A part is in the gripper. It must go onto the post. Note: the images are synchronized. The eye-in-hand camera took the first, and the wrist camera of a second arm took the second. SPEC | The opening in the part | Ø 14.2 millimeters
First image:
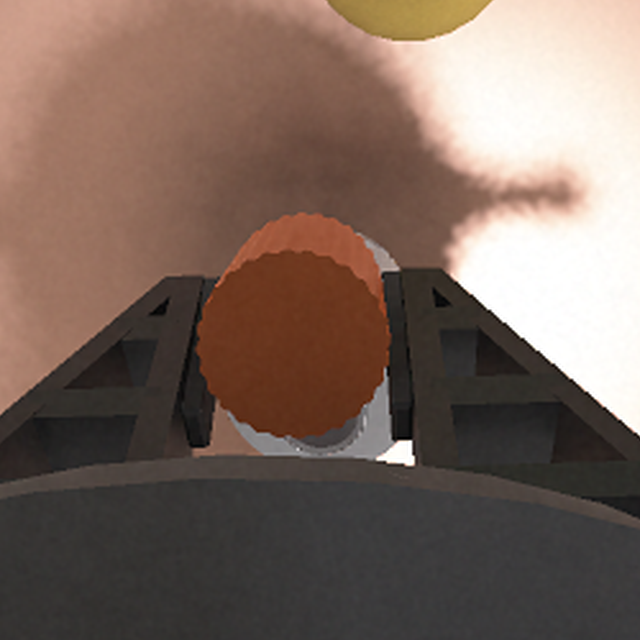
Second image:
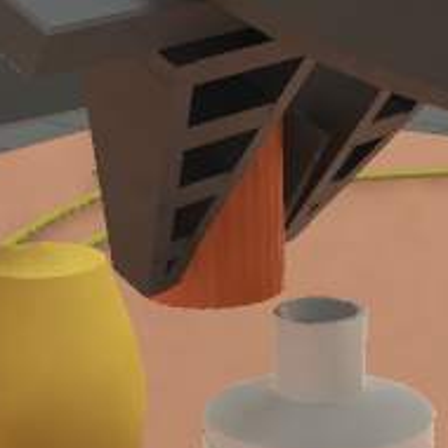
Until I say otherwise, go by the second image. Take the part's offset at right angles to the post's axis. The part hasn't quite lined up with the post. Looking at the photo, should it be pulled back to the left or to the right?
It should be pulled back to the right.
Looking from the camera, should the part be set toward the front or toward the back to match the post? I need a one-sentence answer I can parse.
It should be set toward the front.
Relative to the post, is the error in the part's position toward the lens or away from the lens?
Away from the lens
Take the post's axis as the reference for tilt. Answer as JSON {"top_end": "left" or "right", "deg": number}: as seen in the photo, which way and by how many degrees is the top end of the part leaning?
{"top_end": "left", "deg": 2}
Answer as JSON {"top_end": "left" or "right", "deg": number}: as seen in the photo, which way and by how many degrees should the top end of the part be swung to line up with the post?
{"top_end": "right", "deg": 2}
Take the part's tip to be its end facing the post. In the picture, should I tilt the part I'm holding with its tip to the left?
Yes
